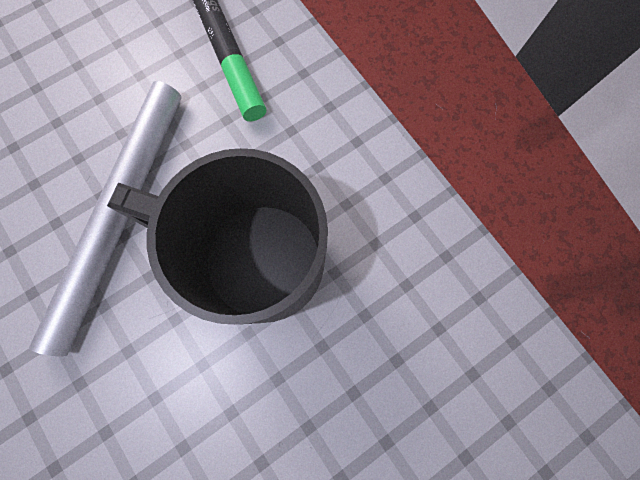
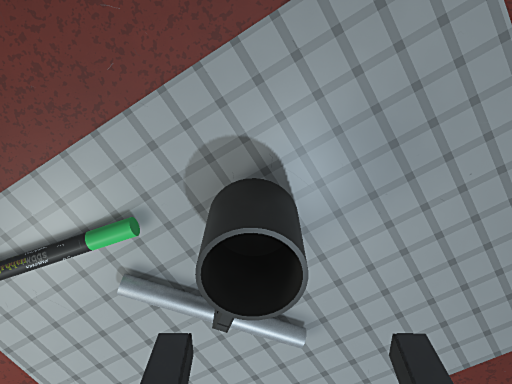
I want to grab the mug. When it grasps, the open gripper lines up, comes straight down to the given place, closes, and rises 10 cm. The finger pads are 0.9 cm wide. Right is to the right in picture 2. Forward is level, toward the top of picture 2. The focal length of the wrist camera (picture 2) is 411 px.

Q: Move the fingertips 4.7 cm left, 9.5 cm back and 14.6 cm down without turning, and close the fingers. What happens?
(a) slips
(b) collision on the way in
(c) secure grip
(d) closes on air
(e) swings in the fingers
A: b

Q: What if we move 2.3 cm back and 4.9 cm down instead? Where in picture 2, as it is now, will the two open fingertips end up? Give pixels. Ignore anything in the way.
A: [211, 299] and [352, 299]
